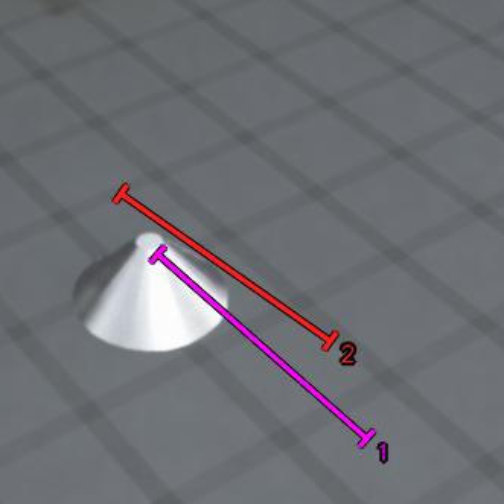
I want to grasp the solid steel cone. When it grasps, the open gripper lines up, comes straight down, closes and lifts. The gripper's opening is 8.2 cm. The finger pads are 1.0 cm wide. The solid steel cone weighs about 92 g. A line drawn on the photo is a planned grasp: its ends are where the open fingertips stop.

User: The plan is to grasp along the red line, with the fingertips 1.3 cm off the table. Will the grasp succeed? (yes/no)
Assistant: no
